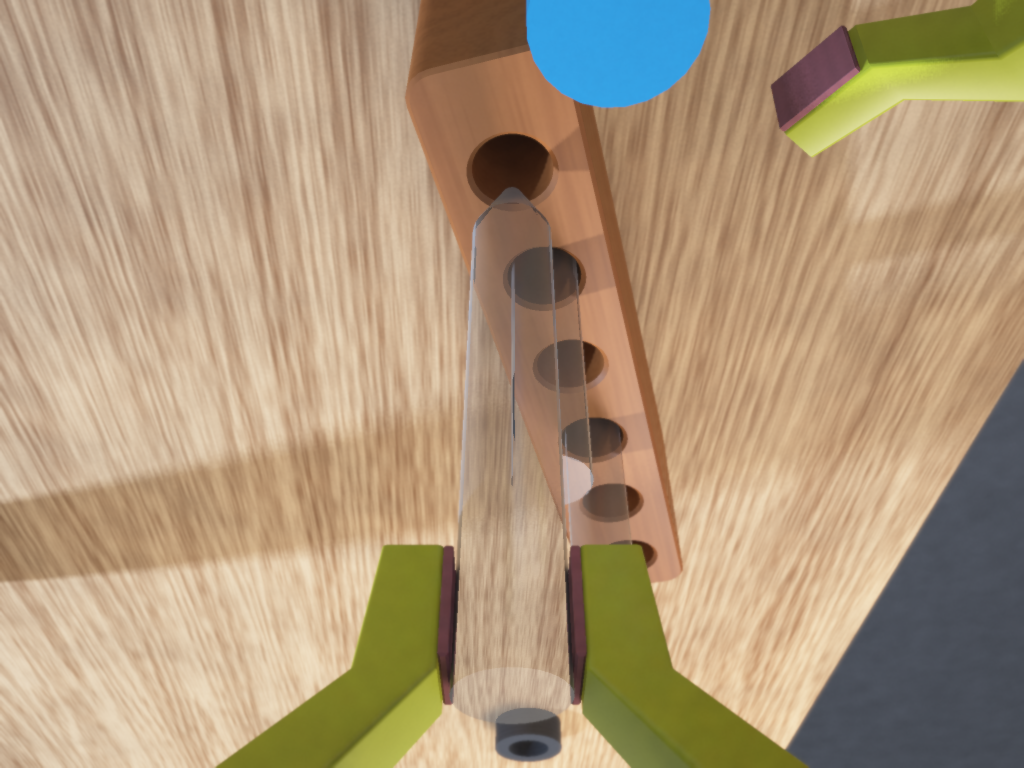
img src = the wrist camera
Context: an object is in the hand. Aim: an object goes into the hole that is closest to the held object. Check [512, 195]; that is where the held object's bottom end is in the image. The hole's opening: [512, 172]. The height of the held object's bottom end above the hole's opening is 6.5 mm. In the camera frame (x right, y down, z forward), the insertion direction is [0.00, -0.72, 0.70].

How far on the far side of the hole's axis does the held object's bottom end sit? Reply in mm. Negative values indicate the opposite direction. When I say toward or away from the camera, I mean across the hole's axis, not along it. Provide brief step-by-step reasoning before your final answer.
Tip at [512, 195], hole at [512, 172]
Gap along the axis ≈ 6.5 mm
Pushed straight in, it lands at [512, 176]
Its miss has a component of 3.4 px away from the camera
Scale that way ≈ 4.36 px/mm
Offset = 3.4 / 4.36 = 0.8 mm
Answer: 0.8
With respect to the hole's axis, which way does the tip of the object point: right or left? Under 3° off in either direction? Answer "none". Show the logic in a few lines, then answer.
Tip at [512, 195]
50 mm back along its center line: [512, 379]
If it were straight, that would be at [512, 379]
The difference has a component of 0.0 px right
At about 6.45 px/mm, that's 0.0 / 6.45 = 0.0 mm
Its rear end leans asin(0.0 / 50) = 0° that way
Answer: none
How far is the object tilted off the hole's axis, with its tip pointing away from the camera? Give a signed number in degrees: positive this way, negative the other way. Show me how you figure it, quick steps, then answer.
If it were straight, the object would be seen about 34° from end-on
It's seen about 34° from end-on
Its rear end leans 34 - 34 = 0°
Answer: 0
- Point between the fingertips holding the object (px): [512, 573]
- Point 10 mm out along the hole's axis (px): [512, 202]
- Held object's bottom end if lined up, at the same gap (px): [512, 191]
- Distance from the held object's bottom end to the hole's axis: 0.8 mm
